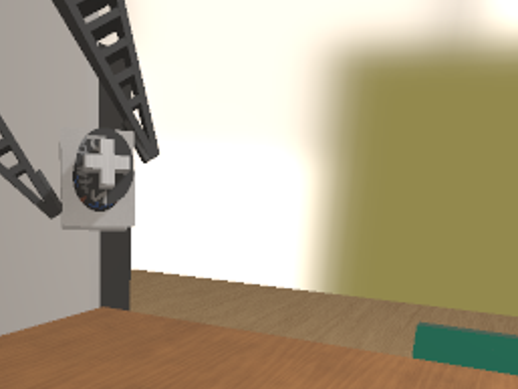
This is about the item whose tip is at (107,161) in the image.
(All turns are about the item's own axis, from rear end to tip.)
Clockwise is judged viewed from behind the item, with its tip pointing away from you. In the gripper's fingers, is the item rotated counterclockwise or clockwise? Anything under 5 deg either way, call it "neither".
Counterclockwise
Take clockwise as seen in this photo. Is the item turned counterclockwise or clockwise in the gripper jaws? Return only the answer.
Clockwise
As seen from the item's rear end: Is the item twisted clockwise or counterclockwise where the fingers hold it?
Counterclockwise
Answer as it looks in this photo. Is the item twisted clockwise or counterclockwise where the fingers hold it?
Clockwise
